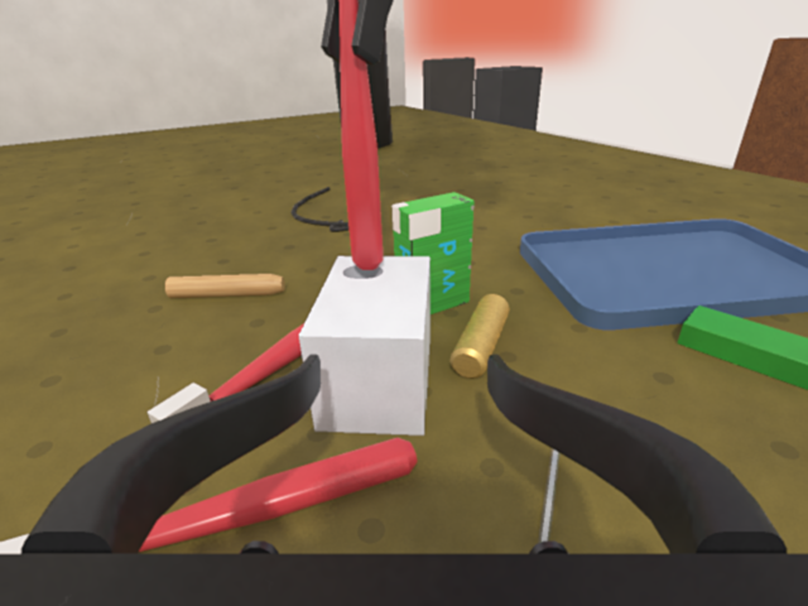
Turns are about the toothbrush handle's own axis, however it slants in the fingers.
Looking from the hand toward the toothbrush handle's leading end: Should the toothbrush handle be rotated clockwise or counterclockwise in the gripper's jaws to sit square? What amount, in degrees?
Clockwise, 29°
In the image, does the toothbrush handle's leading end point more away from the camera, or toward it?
Away
